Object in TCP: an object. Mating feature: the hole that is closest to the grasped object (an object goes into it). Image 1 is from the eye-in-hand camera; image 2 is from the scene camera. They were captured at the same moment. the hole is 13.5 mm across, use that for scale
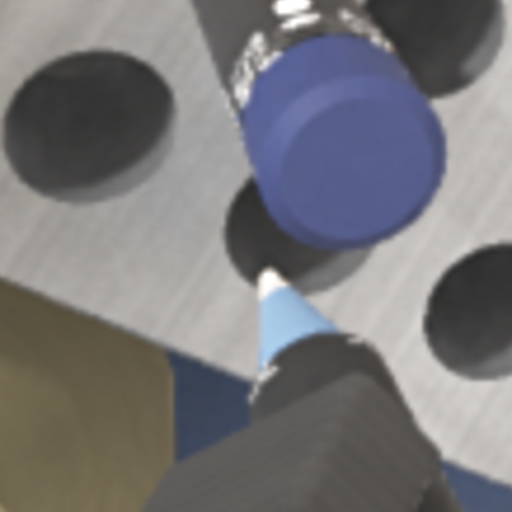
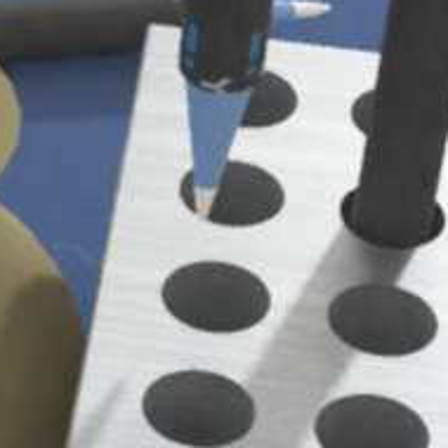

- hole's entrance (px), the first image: [305, 224]
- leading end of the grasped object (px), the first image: [268, 276]
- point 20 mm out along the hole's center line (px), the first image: [337, 303]
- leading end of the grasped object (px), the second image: [201, 218]
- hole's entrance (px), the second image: [215, 296]
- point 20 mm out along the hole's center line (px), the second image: [233, 168]
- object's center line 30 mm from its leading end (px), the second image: [226, 24]
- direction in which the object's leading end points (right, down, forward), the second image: [-0.02, 0.68, 0.73]
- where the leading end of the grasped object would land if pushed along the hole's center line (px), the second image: [194, 277]
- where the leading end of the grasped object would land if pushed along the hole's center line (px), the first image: [255, 240]

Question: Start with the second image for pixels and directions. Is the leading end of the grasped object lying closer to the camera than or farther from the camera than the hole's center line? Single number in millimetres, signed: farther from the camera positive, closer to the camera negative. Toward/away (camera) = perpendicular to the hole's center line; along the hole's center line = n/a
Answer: 3

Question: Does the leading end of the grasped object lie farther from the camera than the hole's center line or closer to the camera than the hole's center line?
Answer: farther

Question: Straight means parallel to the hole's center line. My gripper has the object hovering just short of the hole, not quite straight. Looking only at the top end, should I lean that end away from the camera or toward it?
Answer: Away from the camera.

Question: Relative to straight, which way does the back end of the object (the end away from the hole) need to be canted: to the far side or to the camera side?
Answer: Far side
